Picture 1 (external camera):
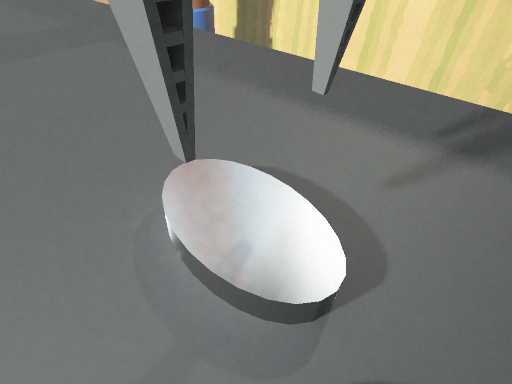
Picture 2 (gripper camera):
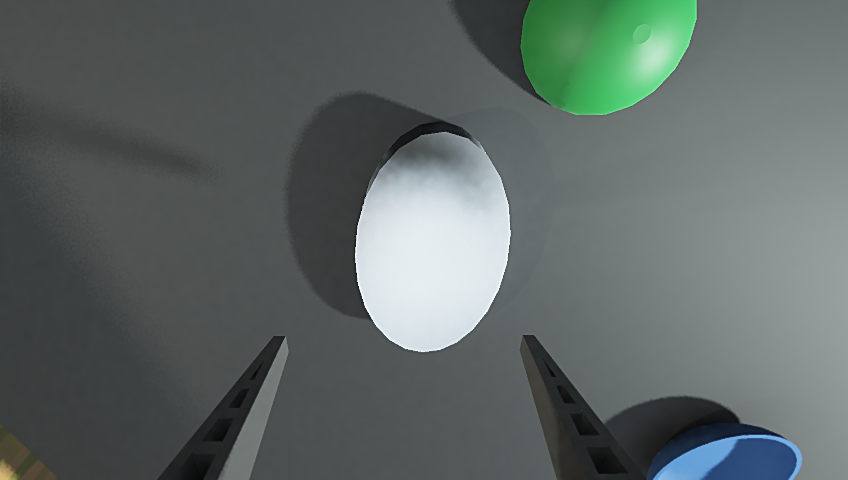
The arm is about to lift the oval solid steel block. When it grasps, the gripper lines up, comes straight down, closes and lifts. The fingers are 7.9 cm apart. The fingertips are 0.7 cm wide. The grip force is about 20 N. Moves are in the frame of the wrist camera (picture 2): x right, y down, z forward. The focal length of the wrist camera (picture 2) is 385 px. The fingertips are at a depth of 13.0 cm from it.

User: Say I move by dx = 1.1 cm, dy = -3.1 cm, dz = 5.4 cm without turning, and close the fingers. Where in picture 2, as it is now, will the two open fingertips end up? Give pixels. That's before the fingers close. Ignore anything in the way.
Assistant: (350, 247) and (515, 248)

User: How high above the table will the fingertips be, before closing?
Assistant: 0.7 cm

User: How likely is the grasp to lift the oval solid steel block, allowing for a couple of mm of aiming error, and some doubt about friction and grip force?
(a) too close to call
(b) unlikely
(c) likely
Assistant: c

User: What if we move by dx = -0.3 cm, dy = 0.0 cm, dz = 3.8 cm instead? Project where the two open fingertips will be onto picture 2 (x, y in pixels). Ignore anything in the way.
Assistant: (311, 320) and (492, 319)

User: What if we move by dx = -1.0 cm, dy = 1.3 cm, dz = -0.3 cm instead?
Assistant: (252, 386) and (493, 384)

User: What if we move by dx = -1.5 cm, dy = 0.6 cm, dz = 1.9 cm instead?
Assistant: (264, 345) and (469, 344)

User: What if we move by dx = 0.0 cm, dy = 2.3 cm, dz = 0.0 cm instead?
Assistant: (287, 413) and (521, 410)

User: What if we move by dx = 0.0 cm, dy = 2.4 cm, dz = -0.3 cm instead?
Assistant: (284, 419) and (523, 416)
